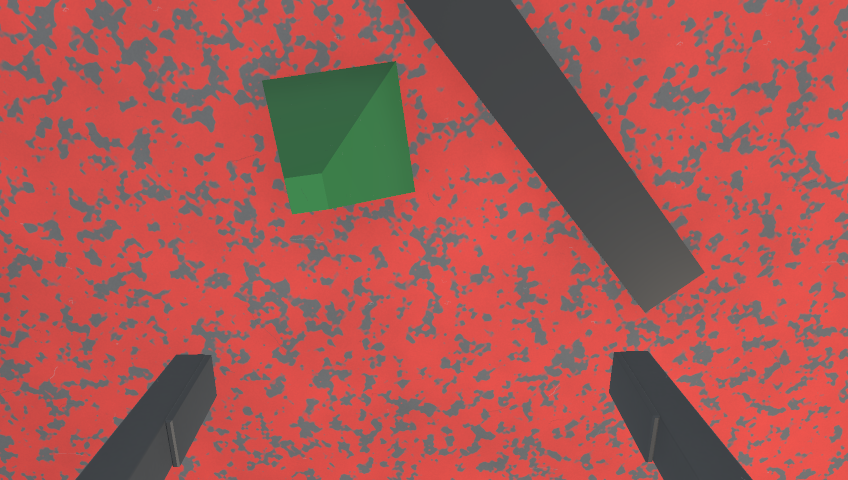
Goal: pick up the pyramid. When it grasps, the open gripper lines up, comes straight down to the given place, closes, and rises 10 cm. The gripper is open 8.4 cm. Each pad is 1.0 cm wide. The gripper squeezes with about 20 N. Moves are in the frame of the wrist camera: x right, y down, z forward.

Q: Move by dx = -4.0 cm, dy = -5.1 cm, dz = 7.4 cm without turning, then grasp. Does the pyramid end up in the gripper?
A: Yes

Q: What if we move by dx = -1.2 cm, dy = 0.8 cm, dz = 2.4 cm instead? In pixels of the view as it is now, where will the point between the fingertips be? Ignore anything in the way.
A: [369, 385]

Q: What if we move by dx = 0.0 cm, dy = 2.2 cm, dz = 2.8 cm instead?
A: [415, 433]

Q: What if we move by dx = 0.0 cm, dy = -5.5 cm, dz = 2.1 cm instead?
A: [415, 130]
